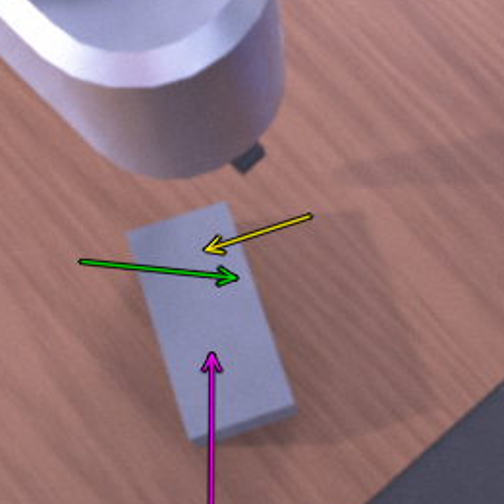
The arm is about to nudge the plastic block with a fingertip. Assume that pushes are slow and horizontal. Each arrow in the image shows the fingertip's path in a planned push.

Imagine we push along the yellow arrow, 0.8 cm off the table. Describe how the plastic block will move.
It slides, and turns counterclockwise by about 15° (seen from above).
